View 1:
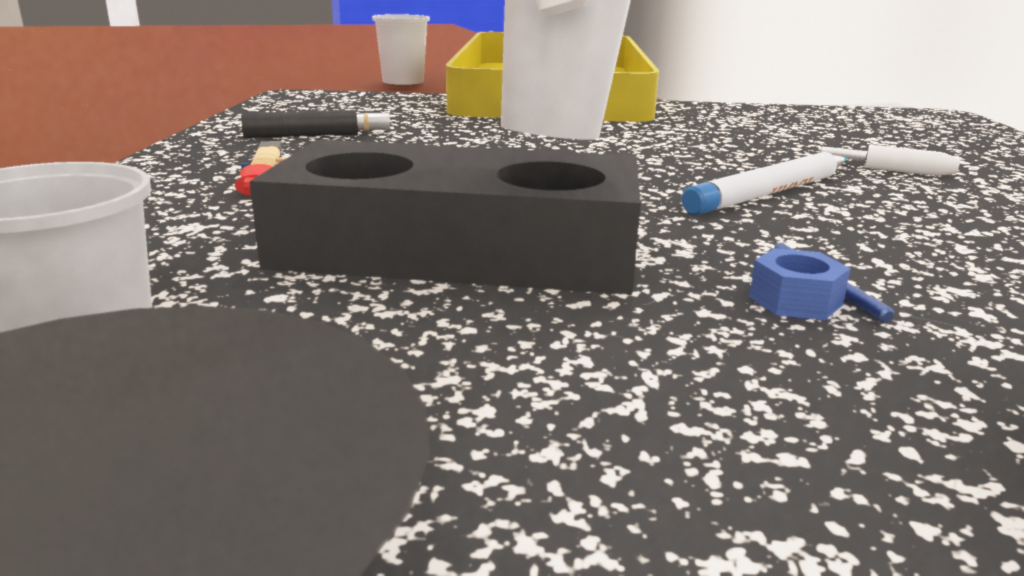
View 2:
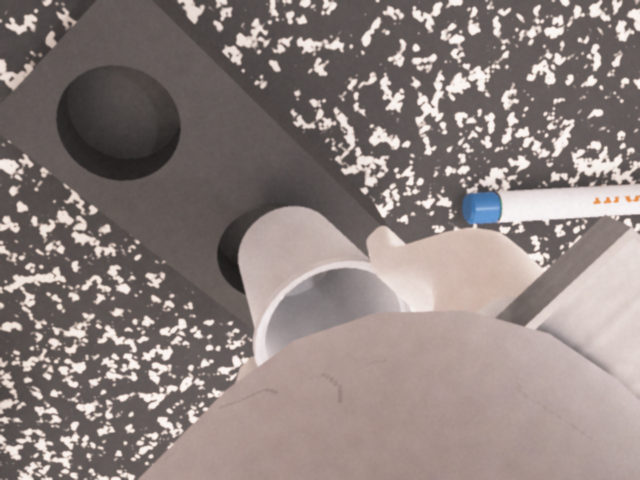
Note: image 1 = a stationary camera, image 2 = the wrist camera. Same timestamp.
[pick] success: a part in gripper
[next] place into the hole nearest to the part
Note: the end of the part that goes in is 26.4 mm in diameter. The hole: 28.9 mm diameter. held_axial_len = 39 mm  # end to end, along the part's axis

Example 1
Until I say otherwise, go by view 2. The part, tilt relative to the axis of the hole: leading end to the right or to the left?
Left
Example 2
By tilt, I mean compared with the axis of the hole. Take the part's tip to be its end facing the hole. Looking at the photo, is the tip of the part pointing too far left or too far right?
It's pointing too far left.
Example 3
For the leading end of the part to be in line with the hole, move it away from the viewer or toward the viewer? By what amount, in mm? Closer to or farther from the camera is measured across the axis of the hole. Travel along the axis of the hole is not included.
Away, 5 mm
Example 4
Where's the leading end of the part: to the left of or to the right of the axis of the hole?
Right
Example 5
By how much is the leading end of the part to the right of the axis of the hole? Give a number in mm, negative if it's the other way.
5
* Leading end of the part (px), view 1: (549, 131)
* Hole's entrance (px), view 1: (550, 175)
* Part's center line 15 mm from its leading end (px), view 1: (557, 73)
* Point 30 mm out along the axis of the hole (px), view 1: (555, 57)
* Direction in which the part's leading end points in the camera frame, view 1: [-0.12, 0.95, 0.29]
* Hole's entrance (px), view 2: (270, 254)
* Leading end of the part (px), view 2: (288, 253)
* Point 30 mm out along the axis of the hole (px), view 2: (282, 314)
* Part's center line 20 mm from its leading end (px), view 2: (311, 291)
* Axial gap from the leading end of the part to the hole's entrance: 10 mm
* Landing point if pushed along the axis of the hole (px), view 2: (284, 235)
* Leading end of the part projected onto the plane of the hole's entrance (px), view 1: (548, 168)
